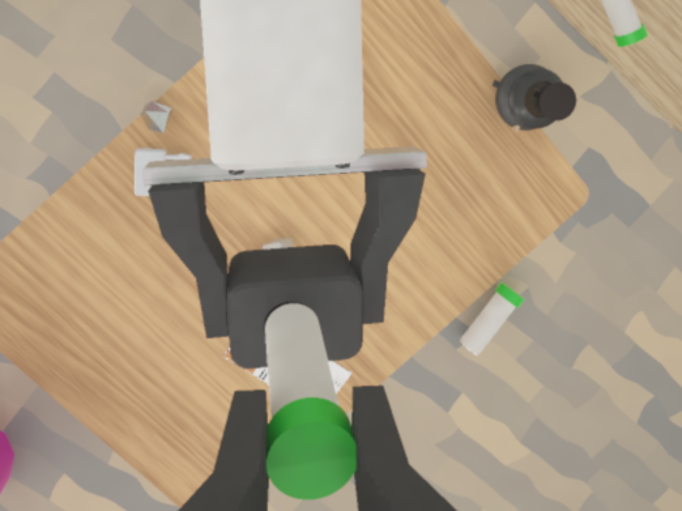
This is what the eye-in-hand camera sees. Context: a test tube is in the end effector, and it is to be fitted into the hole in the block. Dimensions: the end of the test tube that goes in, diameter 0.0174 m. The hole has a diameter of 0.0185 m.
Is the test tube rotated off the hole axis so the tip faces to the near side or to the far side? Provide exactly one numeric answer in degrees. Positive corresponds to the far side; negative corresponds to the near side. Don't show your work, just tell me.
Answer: 0
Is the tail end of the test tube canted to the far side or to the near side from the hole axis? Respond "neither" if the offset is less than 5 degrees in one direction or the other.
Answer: neither
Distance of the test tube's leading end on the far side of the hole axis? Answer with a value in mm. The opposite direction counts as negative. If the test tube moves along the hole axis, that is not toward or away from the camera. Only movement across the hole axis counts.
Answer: -5
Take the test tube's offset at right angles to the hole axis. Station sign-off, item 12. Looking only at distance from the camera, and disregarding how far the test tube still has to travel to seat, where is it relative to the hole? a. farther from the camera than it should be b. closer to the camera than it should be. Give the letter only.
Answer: b
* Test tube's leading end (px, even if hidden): (292, 326)
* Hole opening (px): (290, 326)
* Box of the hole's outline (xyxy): [263, 301, 316, 350]
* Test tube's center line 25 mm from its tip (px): (299, 374)
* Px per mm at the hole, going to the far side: 2.6
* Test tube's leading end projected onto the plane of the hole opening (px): (289, 312)
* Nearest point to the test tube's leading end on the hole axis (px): (292, 340)
